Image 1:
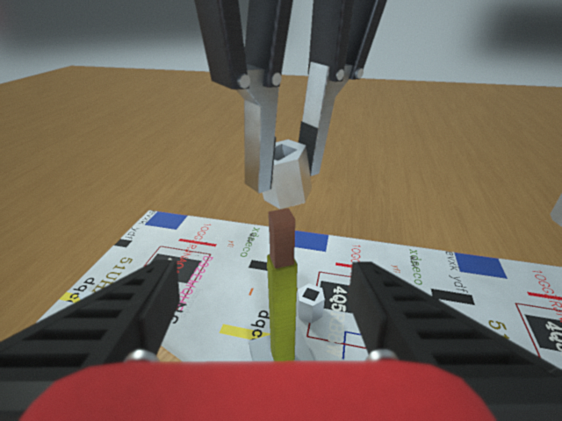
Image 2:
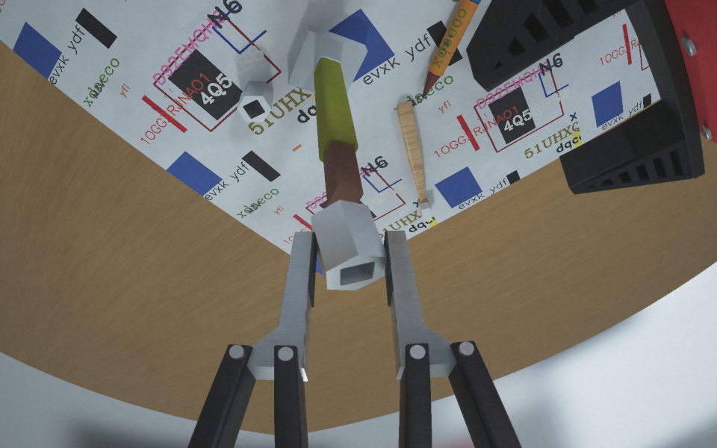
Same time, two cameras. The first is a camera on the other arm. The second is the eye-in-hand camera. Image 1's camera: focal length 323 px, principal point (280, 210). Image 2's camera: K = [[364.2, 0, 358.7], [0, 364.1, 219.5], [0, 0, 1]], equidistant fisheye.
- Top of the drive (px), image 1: (281, 215)
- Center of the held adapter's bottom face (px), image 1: (288, 194)
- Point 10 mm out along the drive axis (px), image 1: (281, 200)
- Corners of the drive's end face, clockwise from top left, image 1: (267, 211), (288, 207), (295, 220), (274, 224)
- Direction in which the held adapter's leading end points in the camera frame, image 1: [0.18, 0.78, 0.60]
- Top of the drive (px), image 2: (345, 199)
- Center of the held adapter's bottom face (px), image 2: (339, 220)
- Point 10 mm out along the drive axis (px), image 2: (347, 216)
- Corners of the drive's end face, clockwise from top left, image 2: (337, 186), (364, 193), (352, 212), (326, 206)
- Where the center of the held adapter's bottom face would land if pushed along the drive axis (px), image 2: (336, 198)
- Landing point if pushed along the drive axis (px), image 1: (288, 214)
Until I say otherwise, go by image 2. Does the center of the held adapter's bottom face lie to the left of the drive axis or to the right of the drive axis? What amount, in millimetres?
3.6 mm left
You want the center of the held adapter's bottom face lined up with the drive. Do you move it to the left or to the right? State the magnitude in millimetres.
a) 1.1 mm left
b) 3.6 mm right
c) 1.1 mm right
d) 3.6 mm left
b
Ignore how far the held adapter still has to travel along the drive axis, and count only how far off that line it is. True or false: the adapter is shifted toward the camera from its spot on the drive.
True
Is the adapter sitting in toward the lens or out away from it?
in
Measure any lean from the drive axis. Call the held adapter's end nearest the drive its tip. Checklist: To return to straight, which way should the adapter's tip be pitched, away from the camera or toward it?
The tip should be pitched 5° away from the camera.
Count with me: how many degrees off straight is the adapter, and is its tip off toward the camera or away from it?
5 degrees, toward the camera.
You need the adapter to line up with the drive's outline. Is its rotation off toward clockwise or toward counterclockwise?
It's off toward counterclockwise.
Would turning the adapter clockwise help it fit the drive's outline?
Yes.
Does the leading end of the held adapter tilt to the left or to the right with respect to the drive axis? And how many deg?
9° left
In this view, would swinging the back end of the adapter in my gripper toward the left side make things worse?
No
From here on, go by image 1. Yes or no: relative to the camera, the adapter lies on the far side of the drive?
Yes
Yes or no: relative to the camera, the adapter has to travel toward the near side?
Yes
